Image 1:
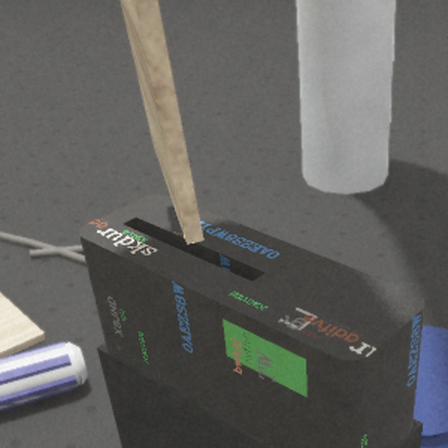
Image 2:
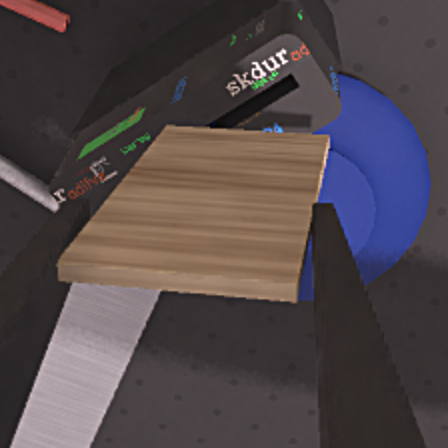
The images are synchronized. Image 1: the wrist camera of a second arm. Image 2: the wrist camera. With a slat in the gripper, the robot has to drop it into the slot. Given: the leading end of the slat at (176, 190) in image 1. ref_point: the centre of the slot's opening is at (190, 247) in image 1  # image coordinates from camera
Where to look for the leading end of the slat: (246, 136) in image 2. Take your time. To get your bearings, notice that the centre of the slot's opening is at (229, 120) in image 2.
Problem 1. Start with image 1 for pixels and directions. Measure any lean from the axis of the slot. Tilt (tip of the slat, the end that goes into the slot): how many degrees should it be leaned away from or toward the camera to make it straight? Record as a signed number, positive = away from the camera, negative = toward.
-7°
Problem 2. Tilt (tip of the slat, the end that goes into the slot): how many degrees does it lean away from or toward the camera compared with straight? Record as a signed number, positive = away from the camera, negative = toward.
7°
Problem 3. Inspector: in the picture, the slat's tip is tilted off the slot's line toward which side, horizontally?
Right
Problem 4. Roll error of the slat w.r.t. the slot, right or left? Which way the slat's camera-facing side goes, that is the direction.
left
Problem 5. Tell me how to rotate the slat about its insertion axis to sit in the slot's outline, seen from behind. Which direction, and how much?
Counterclockwise, 34 degrees
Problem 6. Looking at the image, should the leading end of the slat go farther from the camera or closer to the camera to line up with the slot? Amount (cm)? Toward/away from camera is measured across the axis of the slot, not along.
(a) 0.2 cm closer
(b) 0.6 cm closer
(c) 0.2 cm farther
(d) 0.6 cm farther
b
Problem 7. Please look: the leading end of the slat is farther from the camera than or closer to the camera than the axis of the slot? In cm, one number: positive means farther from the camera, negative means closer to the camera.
0.6
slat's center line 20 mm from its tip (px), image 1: (160, 112)
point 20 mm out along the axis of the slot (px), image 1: (179, 170)
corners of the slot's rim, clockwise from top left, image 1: (122, 224), (136, 217), (265, 272), (252, 281)
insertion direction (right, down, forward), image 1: [0.01, 0.78, 0.62]
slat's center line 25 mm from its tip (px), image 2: (229, 170)
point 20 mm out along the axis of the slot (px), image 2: (223, 149)
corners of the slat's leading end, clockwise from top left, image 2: (166, 125), (329, 134), (328, 148), (167, 138)
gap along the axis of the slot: 1.3 cm
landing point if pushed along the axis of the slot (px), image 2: (248, 118)
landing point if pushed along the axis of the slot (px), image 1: (183, 236)
